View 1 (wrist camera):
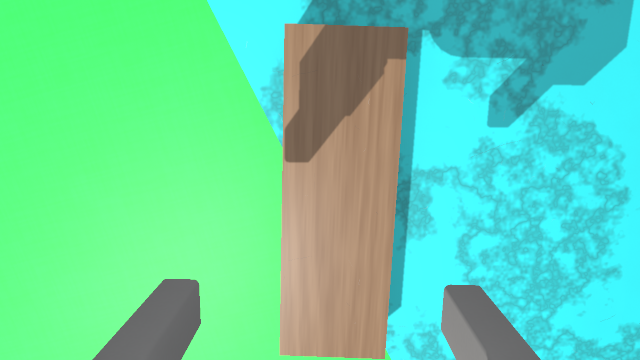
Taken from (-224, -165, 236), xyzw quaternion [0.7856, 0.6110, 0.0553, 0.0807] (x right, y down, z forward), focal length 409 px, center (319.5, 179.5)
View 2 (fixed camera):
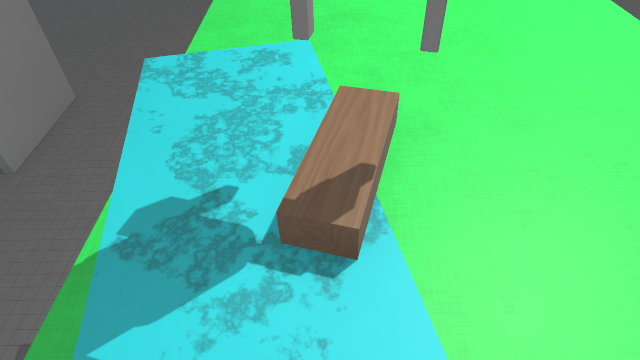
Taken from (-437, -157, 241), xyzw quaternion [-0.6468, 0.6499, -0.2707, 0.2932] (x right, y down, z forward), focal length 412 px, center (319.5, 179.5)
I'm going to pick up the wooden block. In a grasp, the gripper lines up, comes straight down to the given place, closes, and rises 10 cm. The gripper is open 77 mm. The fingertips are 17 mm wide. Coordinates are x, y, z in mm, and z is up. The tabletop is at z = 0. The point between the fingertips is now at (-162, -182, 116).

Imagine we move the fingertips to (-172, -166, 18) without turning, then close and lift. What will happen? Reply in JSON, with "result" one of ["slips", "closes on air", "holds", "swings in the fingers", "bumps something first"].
{"result": "holds"}
